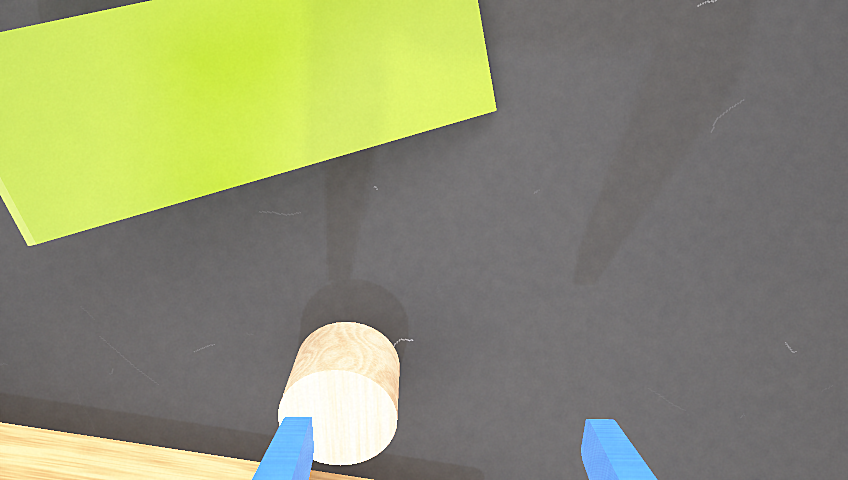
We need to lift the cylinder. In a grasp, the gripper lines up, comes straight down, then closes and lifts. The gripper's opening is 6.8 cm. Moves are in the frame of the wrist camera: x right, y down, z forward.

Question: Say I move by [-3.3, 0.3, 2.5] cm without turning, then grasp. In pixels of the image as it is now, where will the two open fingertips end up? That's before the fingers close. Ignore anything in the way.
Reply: [219, 412] and [447, 414]

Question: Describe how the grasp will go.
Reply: It's held firmly, and lifts cleanly.

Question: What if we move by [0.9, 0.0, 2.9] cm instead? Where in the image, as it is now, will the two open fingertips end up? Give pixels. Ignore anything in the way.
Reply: [362, 398] and [584, 400]

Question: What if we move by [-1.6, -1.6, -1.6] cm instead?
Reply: [226, 387] and [532, 390]

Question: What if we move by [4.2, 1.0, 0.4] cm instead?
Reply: [480, 464] and [741, 465]
